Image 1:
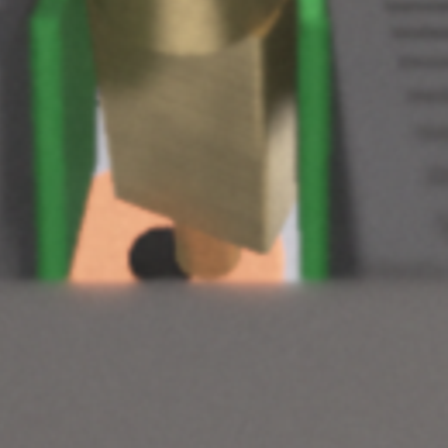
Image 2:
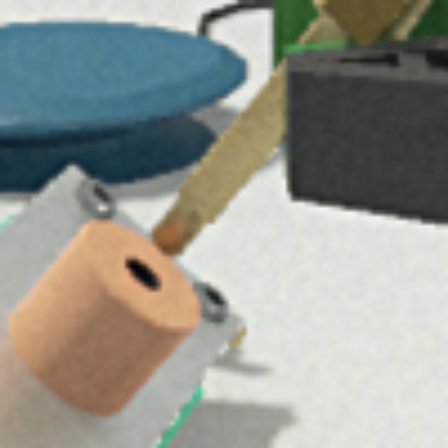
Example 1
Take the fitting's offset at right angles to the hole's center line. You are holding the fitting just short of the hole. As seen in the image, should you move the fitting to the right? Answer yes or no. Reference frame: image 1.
No
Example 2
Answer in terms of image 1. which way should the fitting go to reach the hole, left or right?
left
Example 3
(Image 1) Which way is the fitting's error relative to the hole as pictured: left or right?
Right
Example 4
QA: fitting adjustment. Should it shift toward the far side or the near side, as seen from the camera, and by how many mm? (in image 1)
Far side, 1 mm
